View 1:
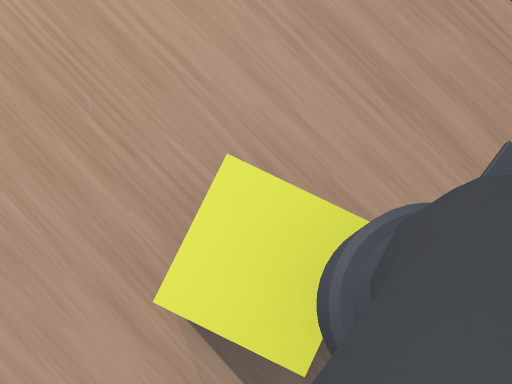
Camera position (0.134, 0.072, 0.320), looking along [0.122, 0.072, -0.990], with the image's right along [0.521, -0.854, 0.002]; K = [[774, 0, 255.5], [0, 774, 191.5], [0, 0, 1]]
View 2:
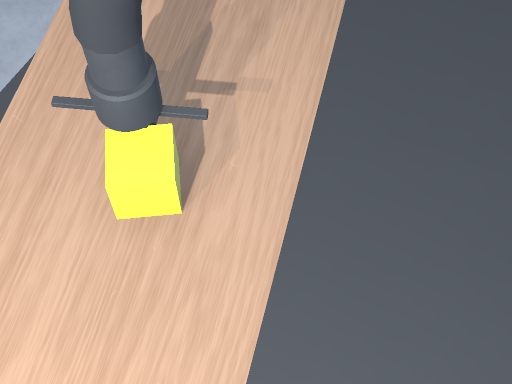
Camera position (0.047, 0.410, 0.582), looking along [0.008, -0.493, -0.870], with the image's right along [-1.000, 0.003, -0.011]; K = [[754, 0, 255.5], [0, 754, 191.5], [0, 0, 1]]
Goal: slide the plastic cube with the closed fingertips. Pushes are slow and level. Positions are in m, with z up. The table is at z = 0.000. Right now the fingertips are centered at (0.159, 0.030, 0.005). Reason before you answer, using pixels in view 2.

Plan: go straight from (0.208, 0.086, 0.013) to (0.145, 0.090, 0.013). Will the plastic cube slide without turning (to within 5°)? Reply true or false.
Center of mass: (144, 172)
Path: (76, 191) to (149, 195)
Looking along the push, its line passes 0.014 m right of the center of mass.
Pushing on the right turns it counterclockwise.
Answer: false
